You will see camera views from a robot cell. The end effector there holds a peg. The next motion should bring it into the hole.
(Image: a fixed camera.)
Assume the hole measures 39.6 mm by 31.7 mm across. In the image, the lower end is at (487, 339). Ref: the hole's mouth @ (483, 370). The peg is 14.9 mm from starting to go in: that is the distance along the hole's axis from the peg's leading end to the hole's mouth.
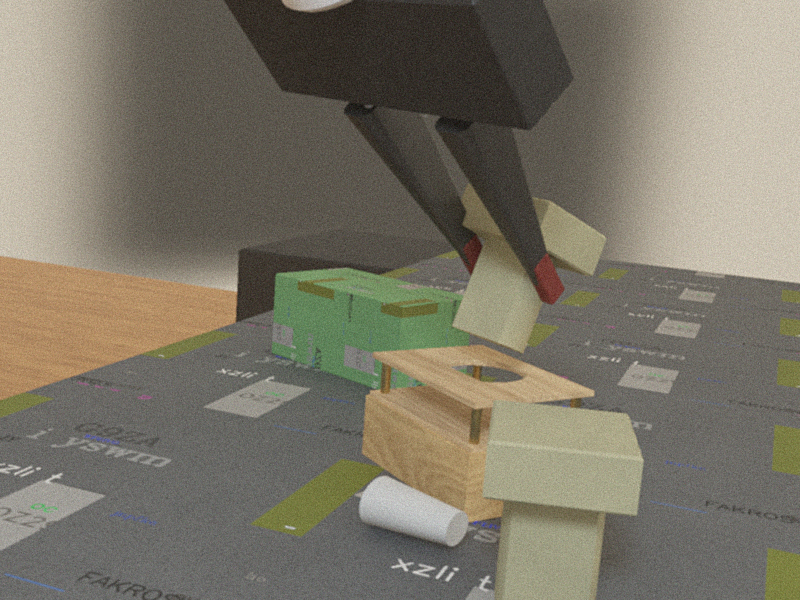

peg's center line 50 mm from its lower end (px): (524, 243)
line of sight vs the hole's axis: 75.6 deg
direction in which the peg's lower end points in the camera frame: [-0.37, 0.93, -0.04]
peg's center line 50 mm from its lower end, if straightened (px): (496, 237)
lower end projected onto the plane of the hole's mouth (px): (484, 369)
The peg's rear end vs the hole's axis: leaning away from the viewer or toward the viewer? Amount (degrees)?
away, 14.2 deg
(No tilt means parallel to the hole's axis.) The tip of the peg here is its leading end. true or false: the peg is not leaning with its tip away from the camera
true
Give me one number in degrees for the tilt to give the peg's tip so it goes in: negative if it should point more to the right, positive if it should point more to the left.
-15.9°
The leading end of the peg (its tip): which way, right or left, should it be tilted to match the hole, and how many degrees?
Right, 15.9°
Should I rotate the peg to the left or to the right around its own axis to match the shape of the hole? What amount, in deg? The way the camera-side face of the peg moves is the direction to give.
left, 13.1 deg
